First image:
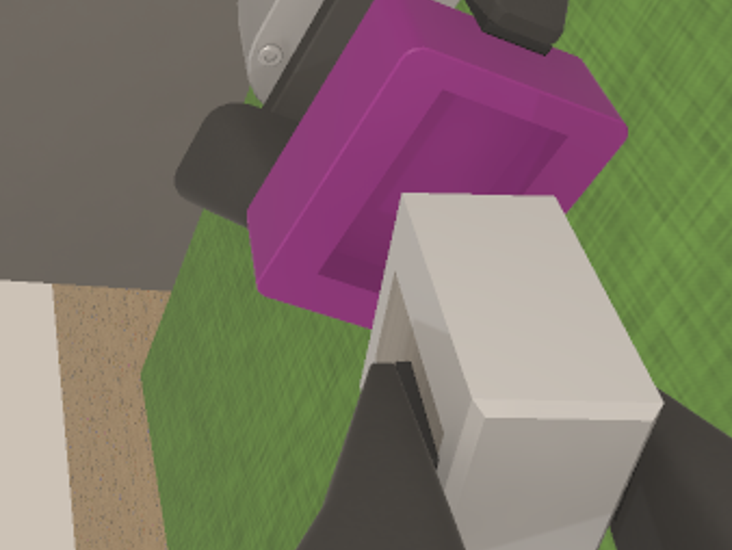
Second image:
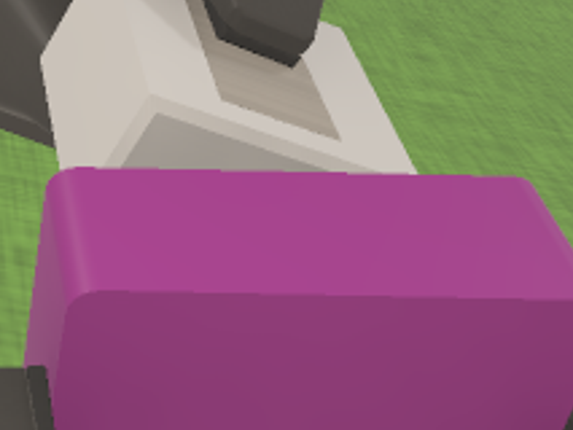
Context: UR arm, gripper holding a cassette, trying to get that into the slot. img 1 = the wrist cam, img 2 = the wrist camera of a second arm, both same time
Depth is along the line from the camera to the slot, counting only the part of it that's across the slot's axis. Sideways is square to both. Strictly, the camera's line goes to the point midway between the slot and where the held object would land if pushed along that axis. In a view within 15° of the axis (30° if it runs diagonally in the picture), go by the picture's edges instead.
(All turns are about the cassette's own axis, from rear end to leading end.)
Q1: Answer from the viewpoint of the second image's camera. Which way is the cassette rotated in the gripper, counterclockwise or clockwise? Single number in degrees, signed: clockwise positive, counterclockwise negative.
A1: -2

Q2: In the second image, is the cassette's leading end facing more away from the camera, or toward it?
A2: Toward

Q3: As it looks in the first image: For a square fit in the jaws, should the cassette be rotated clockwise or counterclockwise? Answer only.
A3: Counterclockwise

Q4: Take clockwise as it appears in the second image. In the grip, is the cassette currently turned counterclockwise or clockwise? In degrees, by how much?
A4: 2 degrees counterclockwise
